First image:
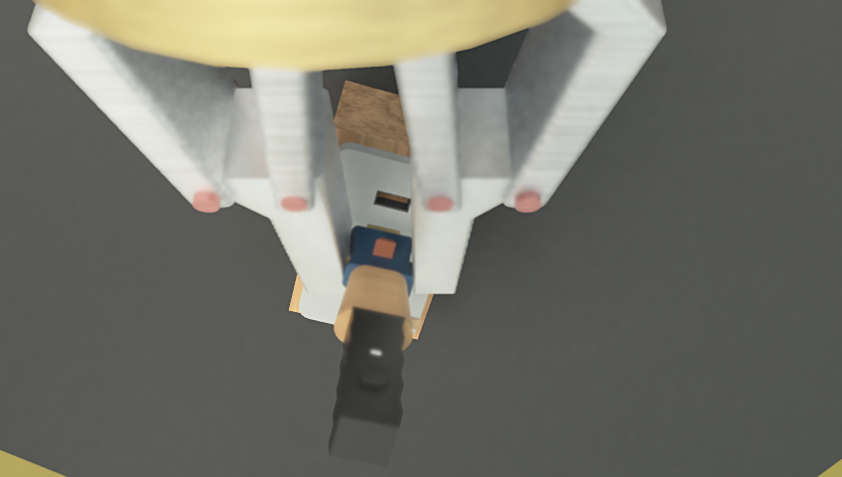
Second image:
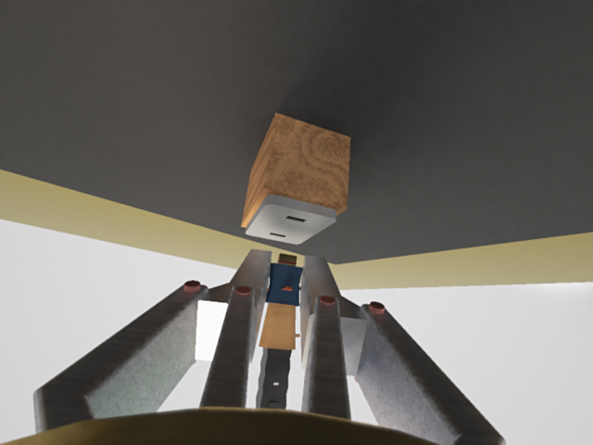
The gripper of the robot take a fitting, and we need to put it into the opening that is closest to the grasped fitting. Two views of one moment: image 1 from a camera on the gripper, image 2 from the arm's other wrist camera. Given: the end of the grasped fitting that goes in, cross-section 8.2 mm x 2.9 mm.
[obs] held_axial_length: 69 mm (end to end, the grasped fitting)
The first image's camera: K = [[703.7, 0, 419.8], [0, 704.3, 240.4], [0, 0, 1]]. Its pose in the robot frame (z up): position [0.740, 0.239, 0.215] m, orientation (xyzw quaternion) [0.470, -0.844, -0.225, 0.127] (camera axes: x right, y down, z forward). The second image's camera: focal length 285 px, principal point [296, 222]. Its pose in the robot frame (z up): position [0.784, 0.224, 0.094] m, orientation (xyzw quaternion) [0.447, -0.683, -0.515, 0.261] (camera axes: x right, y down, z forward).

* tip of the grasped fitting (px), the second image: [287, 255]
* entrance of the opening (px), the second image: [295, 219]
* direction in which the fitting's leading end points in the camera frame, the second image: [0.10, -0.94, 0.33]

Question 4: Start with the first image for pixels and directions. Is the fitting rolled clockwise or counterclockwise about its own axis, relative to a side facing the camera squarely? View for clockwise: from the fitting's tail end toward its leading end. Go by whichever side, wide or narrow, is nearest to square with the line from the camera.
clockwise
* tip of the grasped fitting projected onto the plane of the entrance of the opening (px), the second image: [292, 218]
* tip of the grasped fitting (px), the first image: [382, 232]

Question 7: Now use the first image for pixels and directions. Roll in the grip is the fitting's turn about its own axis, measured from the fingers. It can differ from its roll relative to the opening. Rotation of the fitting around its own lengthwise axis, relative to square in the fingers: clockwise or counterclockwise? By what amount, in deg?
clockwise, 14 deg
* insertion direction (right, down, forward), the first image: [0.00, -0.50, 0.87]
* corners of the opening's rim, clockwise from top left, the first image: [378, 191], [410, 199], [406, 211], [375, 203]
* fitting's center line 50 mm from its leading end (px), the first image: [370, 364]
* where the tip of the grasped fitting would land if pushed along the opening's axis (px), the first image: [385, 198]
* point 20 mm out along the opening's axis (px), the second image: [291, 259]
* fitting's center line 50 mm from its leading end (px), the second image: [273, 374]
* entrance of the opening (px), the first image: [392, 201]
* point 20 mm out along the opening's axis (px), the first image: [390, 238]

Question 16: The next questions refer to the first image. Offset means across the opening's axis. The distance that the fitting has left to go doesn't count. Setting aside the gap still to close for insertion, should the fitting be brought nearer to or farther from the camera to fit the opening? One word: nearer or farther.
farther

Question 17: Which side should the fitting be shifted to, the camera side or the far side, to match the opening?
The far side, 0.8 mm.

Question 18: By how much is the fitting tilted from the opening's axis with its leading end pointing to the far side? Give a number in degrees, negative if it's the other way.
0
